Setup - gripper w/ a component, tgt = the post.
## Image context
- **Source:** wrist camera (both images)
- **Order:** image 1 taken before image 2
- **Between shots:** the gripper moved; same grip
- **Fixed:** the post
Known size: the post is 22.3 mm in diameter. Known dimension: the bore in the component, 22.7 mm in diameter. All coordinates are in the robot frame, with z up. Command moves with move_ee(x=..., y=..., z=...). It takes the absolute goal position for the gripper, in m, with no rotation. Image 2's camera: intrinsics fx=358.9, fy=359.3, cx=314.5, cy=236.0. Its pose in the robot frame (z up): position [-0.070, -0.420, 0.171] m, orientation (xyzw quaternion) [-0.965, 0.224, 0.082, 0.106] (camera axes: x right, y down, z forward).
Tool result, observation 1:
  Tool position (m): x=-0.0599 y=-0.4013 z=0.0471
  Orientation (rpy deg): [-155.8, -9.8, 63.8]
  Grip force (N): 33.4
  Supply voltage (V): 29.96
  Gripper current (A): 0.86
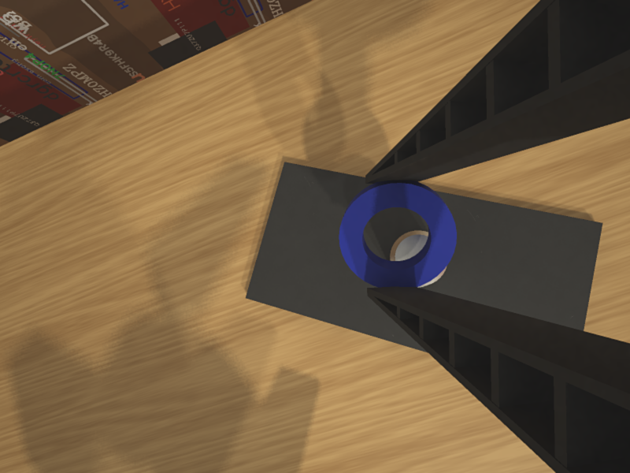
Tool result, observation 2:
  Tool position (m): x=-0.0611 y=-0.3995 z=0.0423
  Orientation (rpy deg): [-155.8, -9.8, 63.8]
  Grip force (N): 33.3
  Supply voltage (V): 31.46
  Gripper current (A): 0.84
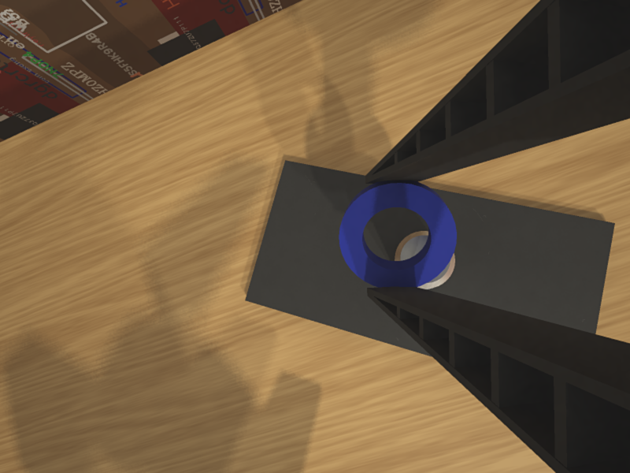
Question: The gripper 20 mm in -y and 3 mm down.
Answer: move_ee(x=-0.0611, y=-0.4195, z=0.0393)

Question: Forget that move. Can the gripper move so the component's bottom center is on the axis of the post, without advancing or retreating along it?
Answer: move_ee(x=-0.0550, y=-0.4118, z=0.0423)

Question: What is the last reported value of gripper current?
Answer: 0.84 A
